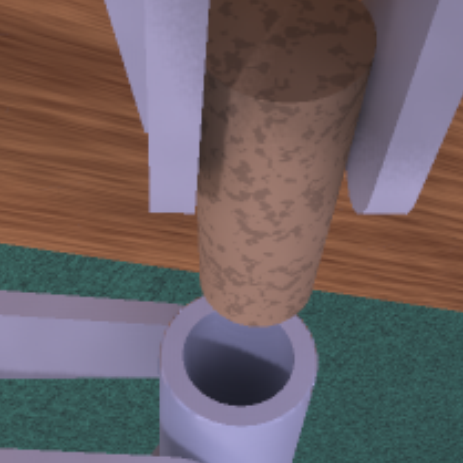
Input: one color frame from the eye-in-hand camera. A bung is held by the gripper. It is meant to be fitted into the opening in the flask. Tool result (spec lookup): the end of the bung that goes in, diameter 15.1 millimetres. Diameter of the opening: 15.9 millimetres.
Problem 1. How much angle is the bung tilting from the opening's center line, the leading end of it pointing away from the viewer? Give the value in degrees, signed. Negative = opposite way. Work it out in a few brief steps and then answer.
If it were straight, the bung would be seen about 33° from end-on
It's seen about 32° from end-on
Its rear end leans 33 - 32 = 1° toward the viewer, so its leading end points away from the viewer
So: 1

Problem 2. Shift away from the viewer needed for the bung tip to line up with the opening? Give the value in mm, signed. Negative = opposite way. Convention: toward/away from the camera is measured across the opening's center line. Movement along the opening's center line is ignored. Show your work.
Leading end at (256, 277), opening at (238, 355)
Gap along the axis ≈ 23.2 mm
Pushed straight in, it lands at (243, 365)
Its miss has a component of 8.9 px toward the viewer
Scale that way ≈ 6.23 px/mm
Offset = 8.9 / 6.23 = 1.4 mm
So: 1.4
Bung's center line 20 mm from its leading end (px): (268, 176)
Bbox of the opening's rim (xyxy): [183, 308, 294, 405]
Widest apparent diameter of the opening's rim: 112 px
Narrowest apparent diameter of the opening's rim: 98 px
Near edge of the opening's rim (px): (231, 405)
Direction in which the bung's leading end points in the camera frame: [0.02, 0.51, 0.86]
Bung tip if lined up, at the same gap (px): (250, 266)
